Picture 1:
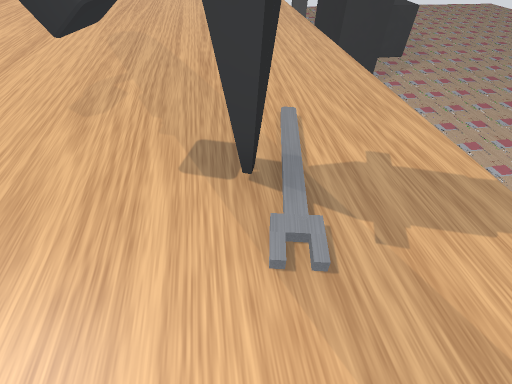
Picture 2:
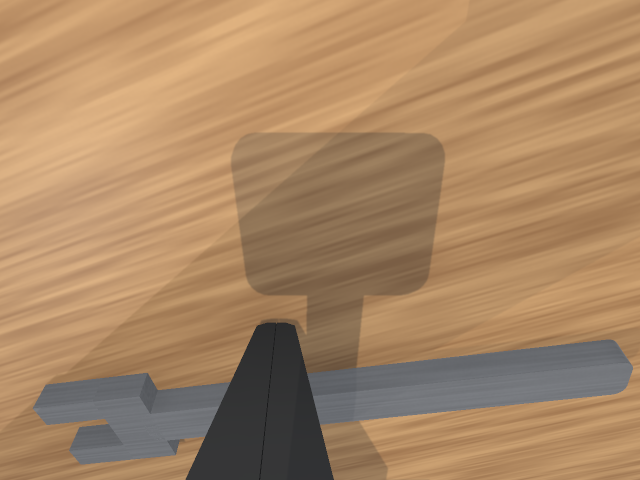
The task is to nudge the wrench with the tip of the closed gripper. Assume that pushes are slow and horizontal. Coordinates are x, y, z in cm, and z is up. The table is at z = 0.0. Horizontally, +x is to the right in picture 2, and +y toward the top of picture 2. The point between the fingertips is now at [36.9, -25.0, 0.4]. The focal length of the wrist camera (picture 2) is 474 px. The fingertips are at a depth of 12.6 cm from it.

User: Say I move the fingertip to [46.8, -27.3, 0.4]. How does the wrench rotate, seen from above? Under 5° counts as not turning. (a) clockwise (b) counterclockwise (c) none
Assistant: a

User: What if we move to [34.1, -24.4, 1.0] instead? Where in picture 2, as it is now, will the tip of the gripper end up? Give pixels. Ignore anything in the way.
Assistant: [158, 329]
